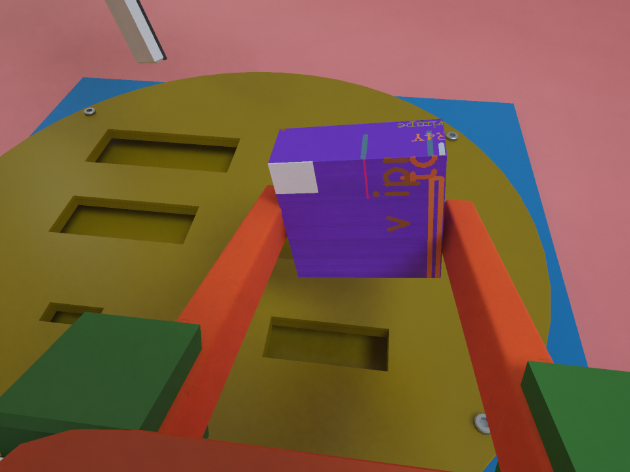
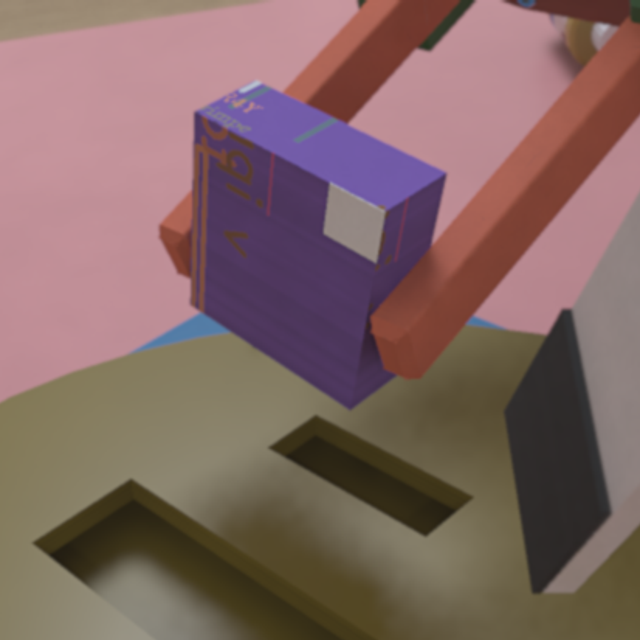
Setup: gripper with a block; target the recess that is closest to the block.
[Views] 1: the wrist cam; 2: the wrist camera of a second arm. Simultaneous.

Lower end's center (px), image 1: [368, 258]
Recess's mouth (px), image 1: [326, 342]
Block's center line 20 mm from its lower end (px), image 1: [363, 210]
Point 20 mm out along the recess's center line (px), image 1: [327, 311]
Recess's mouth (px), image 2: [366, 471]
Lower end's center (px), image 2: [293, 337]
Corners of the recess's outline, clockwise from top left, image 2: [267, 447], [315, 414], [474, 497], [425, 537]
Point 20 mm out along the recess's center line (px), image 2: [371, 396]
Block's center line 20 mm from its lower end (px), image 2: [302, 254]
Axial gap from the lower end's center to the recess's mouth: 3.50 cm
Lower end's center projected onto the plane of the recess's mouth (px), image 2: [292, 472]
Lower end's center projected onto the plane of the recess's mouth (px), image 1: [361, 319]
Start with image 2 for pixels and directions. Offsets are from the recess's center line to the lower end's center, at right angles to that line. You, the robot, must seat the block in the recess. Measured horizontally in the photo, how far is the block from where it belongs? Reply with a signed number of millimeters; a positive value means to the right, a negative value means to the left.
-15.9 mm
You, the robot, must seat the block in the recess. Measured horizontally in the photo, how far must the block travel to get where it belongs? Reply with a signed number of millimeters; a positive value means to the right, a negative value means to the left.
+15.9 mm
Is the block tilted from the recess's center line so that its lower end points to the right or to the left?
Left
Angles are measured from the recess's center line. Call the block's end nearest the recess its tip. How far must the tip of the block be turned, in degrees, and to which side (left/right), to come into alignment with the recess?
5 degrees, right
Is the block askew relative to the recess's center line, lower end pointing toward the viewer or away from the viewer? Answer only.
Away
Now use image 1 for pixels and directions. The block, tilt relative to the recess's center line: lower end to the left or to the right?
Right
